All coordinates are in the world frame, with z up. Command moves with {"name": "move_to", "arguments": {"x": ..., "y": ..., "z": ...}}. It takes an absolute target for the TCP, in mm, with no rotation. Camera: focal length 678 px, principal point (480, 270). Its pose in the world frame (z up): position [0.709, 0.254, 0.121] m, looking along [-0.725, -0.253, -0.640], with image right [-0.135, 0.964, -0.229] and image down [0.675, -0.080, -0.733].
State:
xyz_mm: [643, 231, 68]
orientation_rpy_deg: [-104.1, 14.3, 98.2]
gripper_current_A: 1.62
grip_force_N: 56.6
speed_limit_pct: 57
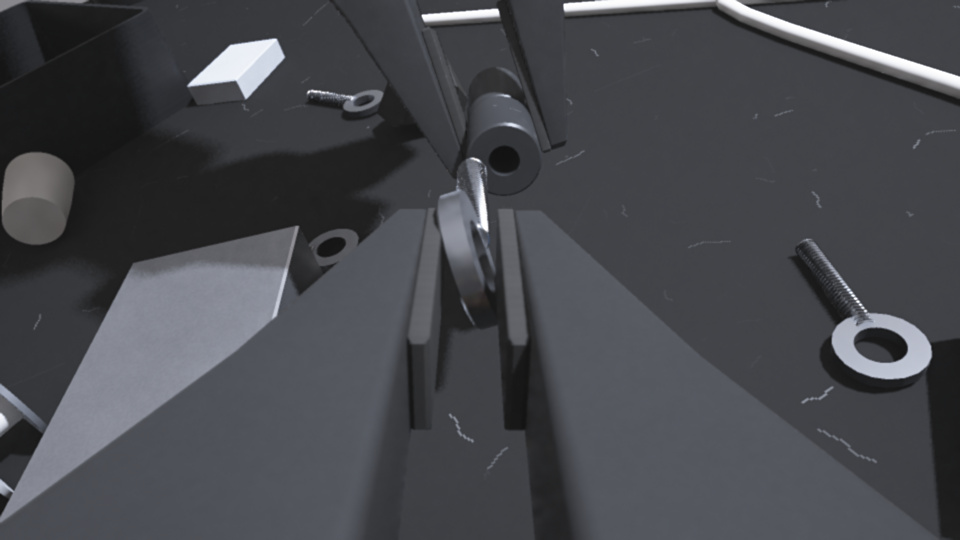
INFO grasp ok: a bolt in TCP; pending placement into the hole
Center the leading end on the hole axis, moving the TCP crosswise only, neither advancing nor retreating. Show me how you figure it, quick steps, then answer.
Now at [643, 231, 68]
Move by [-1, 5, -1]
x: 643 - 1 = 642
y: 231 + 5 = 236
z: 68 - 1 = 67
So: {"name": "move_to", "arguments": {"x": 642, "y": 236, "z": 67}}
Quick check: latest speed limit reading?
57%
